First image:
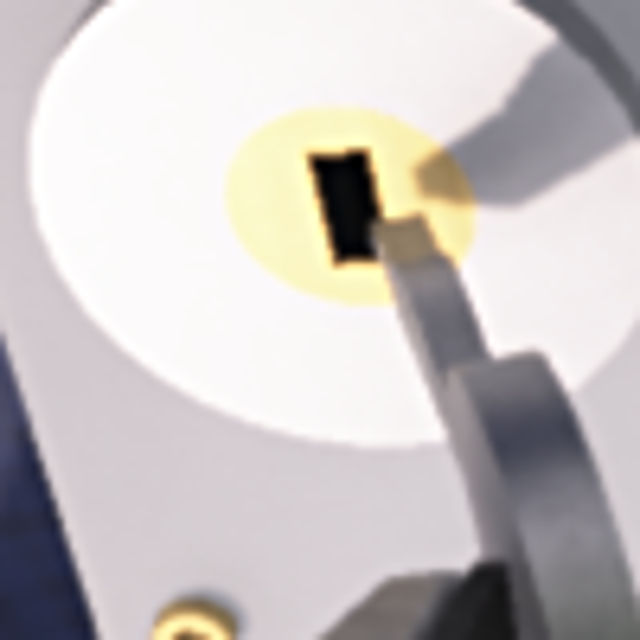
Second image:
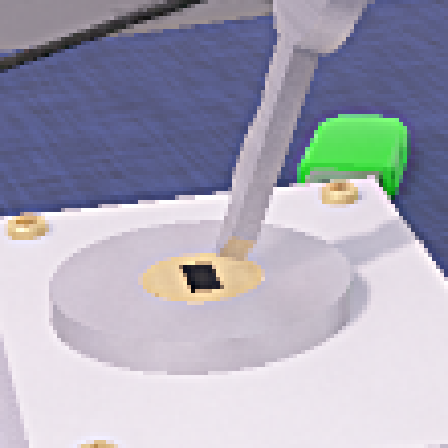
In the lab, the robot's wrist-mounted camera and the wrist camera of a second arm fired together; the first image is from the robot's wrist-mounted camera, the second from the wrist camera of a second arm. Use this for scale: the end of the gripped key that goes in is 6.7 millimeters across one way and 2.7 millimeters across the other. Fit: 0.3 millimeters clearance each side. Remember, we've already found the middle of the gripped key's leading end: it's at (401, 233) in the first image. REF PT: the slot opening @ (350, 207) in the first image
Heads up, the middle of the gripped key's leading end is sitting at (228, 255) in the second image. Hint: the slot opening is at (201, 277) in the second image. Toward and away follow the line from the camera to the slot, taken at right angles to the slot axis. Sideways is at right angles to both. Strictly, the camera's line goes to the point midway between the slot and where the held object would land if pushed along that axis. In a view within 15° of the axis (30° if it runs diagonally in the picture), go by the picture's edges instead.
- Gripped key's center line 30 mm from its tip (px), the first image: (540, 554)
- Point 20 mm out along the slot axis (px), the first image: (272, 447)
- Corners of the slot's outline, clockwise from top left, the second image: (179, 265), (211, 262), (224, 289), (192, 293)
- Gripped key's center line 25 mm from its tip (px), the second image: (304, 28)
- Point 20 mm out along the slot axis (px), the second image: (189, 94)
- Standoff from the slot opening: 2 mm
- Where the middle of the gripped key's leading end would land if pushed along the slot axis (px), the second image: (229, 275)
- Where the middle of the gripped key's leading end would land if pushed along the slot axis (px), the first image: (408, 208)
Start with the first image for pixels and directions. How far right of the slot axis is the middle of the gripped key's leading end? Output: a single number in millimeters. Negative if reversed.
+3
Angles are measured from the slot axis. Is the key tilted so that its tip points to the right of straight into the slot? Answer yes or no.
no
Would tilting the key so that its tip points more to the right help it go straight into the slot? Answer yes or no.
yes
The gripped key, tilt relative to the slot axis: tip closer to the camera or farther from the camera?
Farther
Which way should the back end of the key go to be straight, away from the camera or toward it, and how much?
Away from the camera, 11.4 degrees.
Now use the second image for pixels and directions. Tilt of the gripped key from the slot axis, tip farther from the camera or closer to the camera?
Closer
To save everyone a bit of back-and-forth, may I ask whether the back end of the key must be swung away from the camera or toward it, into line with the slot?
Toward
